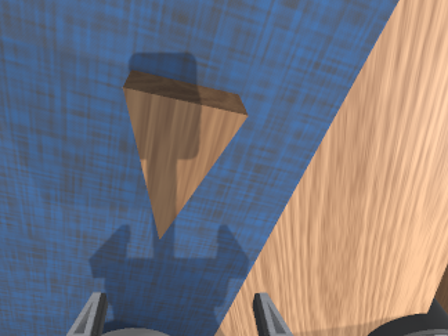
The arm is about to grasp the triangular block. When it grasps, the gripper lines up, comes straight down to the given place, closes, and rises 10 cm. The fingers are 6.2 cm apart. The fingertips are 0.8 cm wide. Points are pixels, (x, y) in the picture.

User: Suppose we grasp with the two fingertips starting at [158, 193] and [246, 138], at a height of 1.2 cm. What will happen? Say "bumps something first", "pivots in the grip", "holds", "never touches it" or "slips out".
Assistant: bumps something first
